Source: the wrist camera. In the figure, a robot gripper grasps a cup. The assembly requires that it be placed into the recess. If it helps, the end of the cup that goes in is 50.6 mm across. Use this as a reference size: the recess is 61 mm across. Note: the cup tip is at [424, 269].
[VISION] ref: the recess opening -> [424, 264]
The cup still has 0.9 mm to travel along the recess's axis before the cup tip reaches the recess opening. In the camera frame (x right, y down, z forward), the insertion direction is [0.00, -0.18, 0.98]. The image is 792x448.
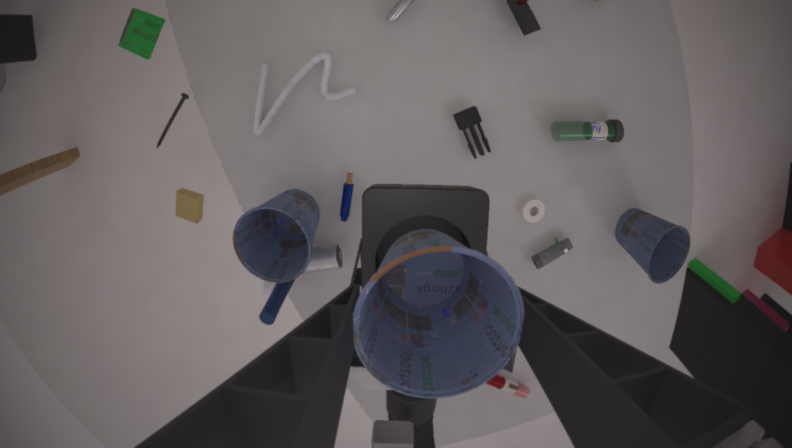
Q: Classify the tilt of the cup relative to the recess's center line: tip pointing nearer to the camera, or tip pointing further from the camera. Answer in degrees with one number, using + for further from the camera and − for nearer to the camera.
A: 0
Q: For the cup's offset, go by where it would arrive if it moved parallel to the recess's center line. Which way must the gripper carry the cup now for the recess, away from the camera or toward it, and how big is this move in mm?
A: Toward the camera, 3 mm.
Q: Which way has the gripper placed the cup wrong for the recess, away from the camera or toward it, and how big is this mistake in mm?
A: Away from the camera, 3 mm.
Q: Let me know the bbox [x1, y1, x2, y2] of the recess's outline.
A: [375, 215, 472, 308]
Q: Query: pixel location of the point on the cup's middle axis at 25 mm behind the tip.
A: [428, 283]
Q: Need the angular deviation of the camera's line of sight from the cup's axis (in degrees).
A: 19°
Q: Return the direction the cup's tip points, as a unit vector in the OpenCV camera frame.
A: [0.00, -0.18, 0.98]
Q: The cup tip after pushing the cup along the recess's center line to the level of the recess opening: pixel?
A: [424, 268]
